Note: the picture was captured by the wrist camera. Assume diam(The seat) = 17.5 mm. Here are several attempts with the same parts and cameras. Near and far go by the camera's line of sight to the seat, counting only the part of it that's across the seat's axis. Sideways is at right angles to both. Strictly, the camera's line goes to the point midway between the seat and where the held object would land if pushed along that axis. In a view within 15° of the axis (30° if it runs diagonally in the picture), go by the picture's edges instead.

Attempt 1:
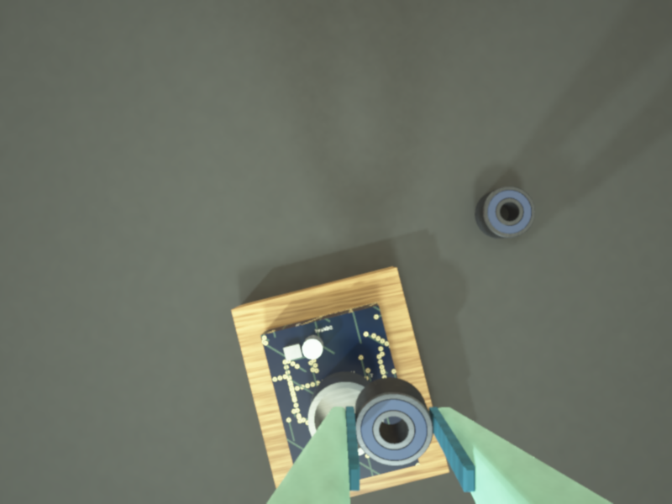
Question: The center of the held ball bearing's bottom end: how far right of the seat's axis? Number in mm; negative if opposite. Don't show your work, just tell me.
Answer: 11.7
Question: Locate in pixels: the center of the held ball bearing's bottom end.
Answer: (390, 411)
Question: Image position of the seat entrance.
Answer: (345, 419)
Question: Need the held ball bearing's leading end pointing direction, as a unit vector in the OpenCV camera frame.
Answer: [0.06, -0.10, 0.99]

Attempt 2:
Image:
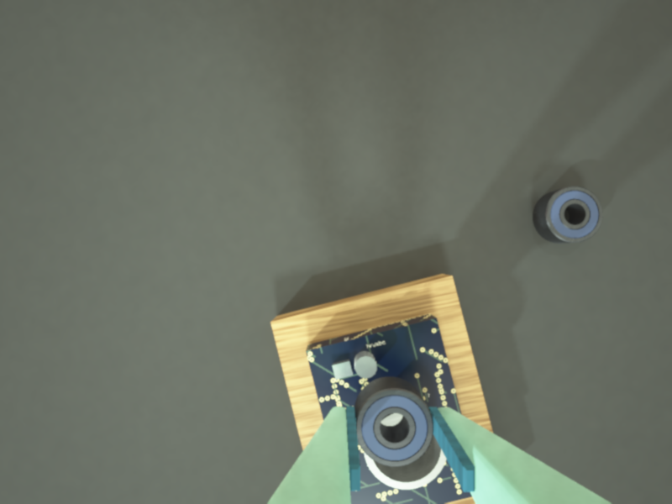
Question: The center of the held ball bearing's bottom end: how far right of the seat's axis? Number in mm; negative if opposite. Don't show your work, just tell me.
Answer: -1.0
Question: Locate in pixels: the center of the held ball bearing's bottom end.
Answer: (389, 412)
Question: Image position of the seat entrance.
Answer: (405, 447)
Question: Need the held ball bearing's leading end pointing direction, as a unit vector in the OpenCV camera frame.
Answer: [0.01, 0.01, 1.00]

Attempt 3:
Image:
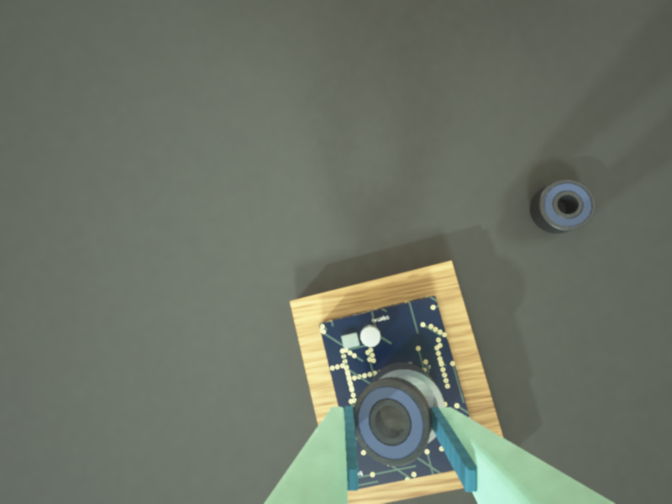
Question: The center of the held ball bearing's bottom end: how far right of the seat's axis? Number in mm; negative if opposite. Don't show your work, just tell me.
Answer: -3.2
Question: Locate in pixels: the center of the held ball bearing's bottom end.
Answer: (394, 415)
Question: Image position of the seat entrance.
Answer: (405, 408)
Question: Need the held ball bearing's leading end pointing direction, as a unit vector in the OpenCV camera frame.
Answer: [0.32, 0.26, 0.91]

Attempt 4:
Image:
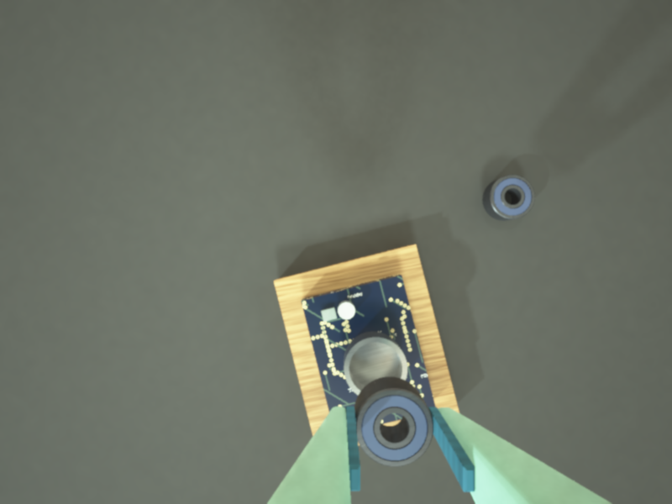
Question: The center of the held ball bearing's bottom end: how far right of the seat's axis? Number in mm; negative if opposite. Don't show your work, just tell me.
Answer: 0.0
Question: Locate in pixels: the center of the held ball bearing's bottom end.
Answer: (389, 412)
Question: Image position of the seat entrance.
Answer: (375, 368)
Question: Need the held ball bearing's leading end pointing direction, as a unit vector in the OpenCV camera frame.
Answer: [0.01, 0.01, 1.00]

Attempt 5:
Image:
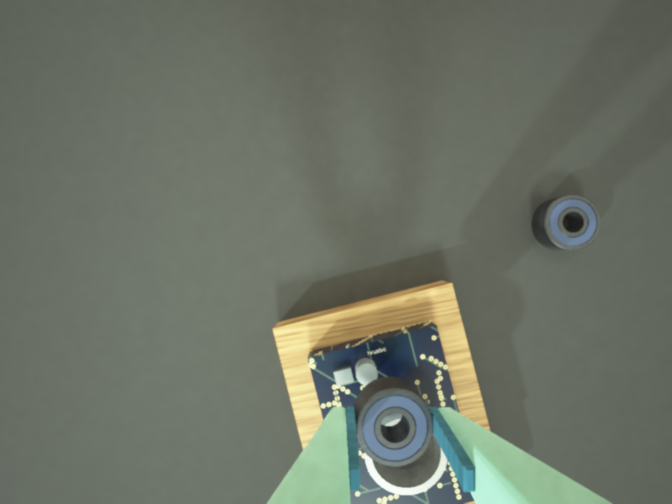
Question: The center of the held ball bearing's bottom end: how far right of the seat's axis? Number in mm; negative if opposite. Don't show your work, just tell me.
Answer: -0.9
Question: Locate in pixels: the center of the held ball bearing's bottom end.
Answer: (389, 412)
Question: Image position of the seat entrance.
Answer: (406, 453)
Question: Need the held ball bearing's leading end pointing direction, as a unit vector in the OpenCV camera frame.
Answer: [-0.03, 0.01, 1.00]

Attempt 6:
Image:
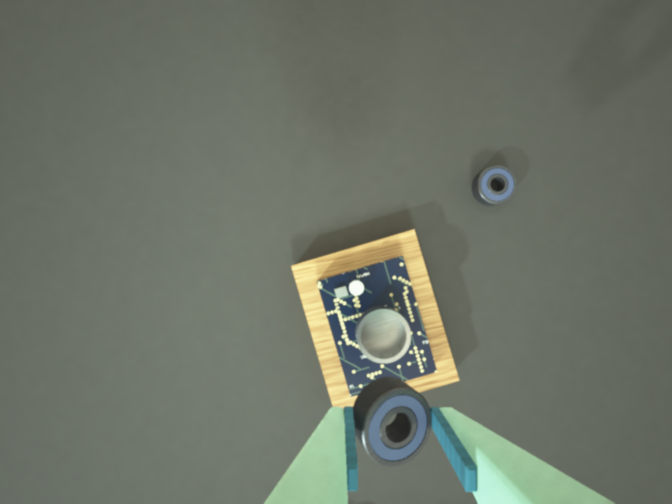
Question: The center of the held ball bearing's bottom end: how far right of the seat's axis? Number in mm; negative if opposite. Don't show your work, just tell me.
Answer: -8.0
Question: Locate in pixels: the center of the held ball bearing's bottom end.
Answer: (384, 412)
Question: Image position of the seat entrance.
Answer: (383, 336)
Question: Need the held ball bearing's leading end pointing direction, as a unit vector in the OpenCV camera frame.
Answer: [-0.31, 0.00, 0.95]

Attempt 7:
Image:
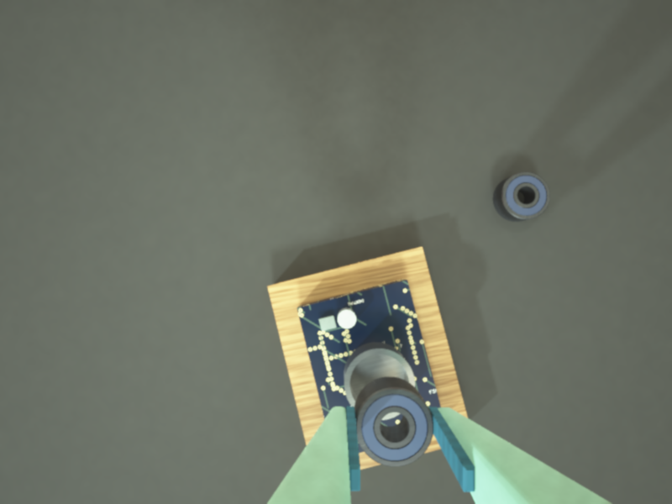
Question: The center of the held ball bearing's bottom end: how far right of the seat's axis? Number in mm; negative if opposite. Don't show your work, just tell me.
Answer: 0.1
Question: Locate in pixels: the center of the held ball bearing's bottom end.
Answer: (389, 412)
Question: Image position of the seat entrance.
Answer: (379, 384)
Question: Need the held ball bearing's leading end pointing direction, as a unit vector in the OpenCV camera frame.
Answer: [0.00, 0.03, 1.00]

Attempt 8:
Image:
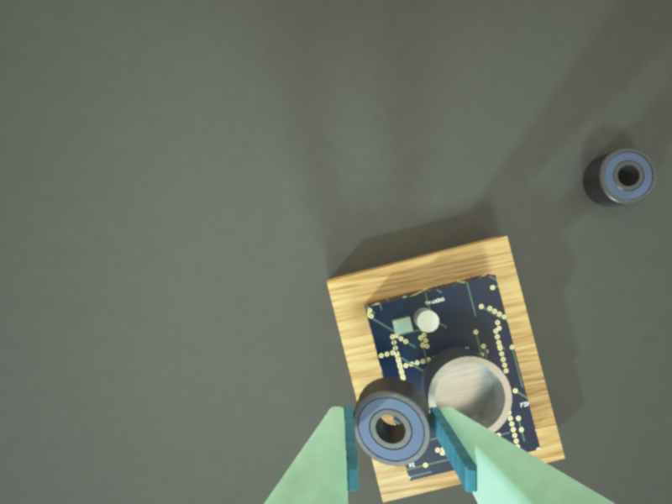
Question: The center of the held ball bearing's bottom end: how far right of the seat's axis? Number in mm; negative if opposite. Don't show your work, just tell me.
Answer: -18.0
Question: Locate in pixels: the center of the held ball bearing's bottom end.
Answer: (392, 411)
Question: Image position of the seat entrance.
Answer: (470, 398)
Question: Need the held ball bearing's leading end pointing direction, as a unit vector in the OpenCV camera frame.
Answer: [0.24, -0.07, 0.97]
